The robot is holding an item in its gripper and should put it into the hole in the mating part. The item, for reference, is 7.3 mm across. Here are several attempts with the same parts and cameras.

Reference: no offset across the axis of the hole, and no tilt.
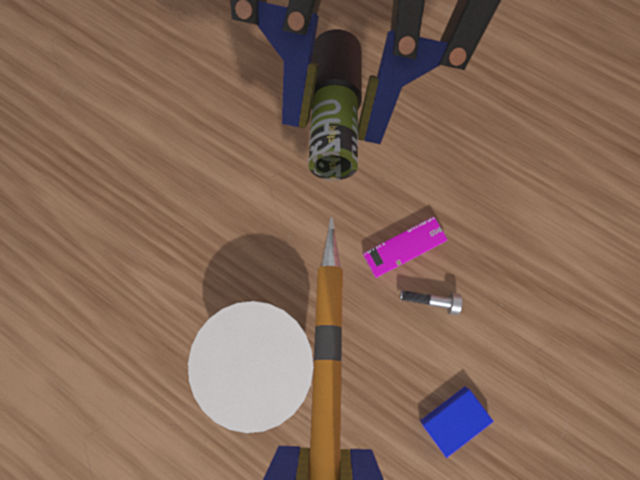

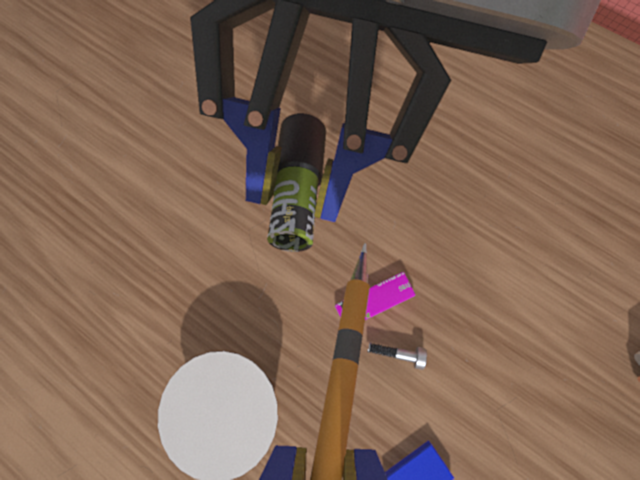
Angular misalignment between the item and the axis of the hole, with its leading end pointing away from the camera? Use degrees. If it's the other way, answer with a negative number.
10
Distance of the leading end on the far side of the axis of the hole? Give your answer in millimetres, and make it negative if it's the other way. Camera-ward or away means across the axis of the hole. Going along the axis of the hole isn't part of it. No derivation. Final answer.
-4.4
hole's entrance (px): (289, 242)

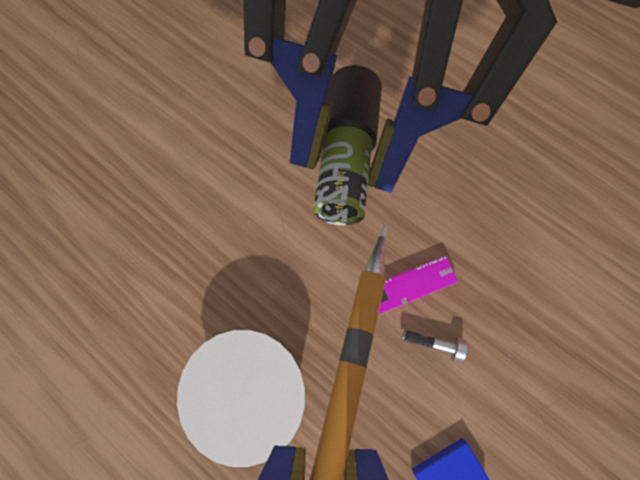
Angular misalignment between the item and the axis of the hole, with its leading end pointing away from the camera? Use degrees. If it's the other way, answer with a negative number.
1
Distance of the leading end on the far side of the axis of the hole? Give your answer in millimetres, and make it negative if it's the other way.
0.9
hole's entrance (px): (338, 213)

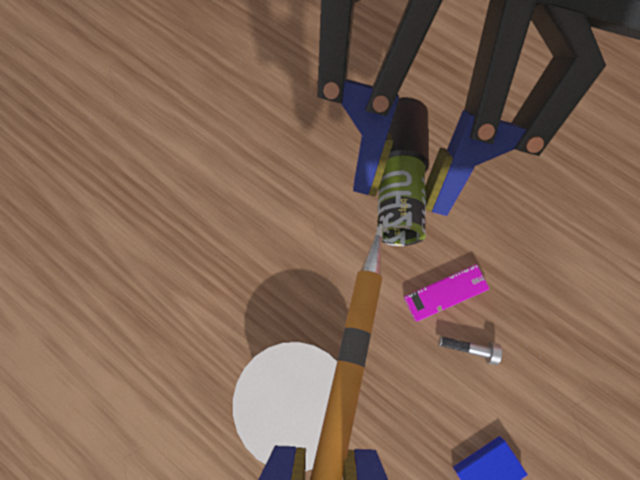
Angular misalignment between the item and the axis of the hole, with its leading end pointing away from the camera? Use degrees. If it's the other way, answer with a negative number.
2
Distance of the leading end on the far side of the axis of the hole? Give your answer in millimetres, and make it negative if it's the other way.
-13.0
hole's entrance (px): (400, 236)

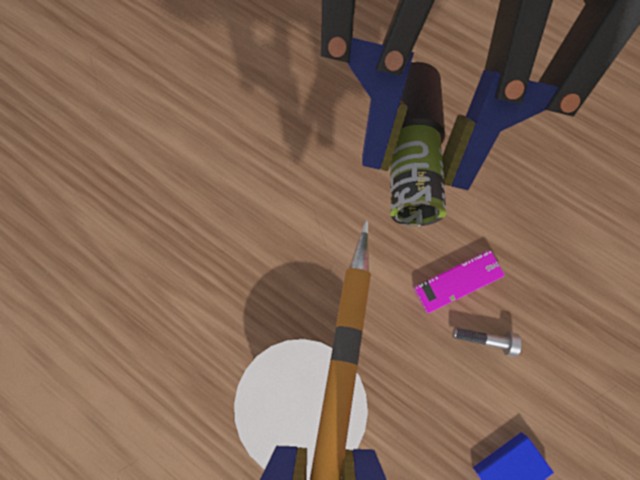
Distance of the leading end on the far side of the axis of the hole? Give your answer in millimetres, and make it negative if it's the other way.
0.0
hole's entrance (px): (417, 214)

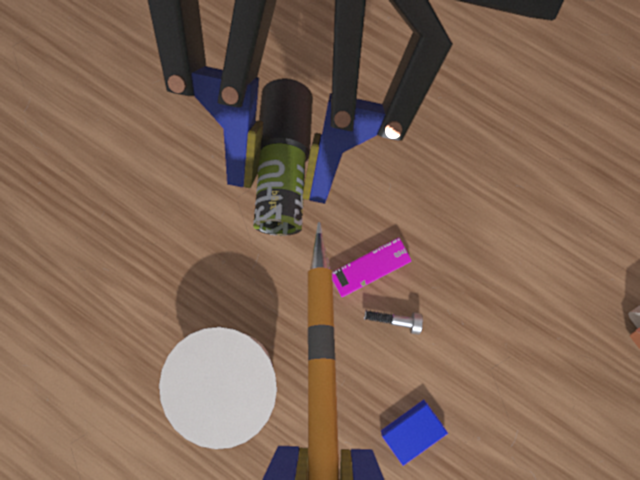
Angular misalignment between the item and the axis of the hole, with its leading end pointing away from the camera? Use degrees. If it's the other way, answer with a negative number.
9
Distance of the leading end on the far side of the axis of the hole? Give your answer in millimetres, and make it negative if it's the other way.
-7.6
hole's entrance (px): (277, 227)

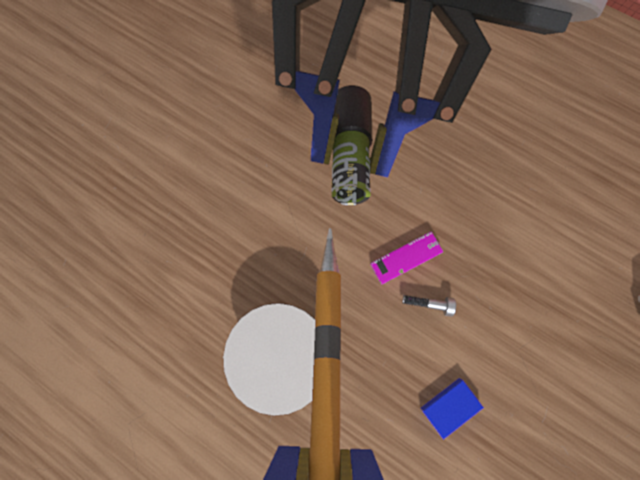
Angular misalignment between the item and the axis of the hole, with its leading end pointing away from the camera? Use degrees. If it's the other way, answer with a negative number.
5
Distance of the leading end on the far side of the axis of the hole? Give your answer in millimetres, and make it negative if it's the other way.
-23.9
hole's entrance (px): (350, 195)

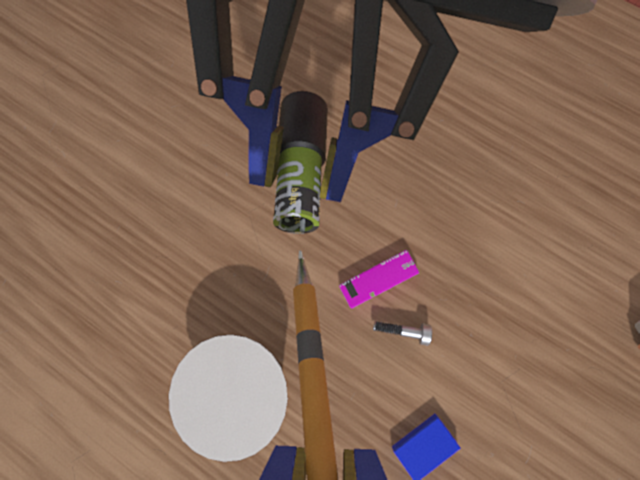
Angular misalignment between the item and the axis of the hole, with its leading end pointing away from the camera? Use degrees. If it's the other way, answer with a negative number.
19
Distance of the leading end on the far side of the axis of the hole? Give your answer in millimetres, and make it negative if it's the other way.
5.7
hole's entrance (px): (296, 224)
